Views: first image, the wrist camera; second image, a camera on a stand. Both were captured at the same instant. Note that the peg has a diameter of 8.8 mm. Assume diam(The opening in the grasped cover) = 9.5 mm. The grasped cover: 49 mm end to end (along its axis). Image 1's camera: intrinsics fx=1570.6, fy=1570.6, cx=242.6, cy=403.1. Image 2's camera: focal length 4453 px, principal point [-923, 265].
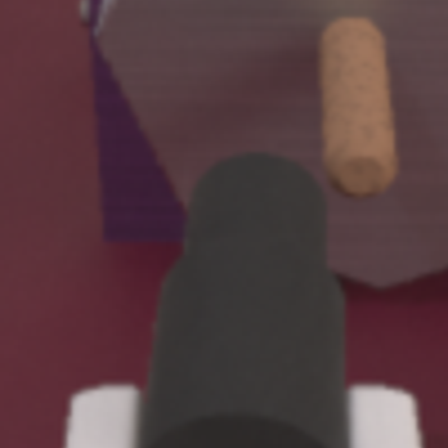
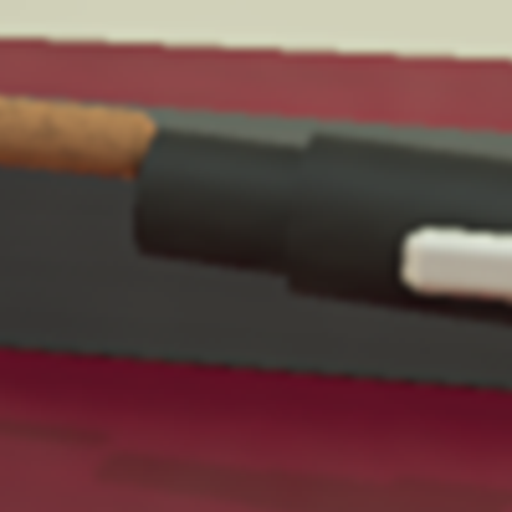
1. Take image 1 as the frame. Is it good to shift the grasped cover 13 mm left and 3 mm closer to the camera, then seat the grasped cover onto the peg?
Not yet. That move goes the wrong way. Move the grasped cover 13 mm right and 3 mm closer to the camera. Then guide it straight on.
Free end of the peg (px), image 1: [361, 175]
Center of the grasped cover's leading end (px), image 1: [258, 210]
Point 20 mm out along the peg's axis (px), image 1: [368, 269]
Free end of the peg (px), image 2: [151, 147]
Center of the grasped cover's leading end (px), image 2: [149, 190]
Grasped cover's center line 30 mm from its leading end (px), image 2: [387, 224]
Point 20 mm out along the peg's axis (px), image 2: [307, 163]
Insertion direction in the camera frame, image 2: [-0.91, -0.12, 0.40]
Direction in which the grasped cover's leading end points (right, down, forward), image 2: [-0.90, -0.15, 0.42]
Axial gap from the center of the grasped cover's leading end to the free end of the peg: 2 mm
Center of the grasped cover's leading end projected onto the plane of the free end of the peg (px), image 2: [130, 188]
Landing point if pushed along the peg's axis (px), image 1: [258, 199]
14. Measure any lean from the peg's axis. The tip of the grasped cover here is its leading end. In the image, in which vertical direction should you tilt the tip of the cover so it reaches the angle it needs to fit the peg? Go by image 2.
Down
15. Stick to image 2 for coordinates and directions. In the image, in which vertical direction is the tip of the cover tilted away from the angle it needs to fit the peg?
Up
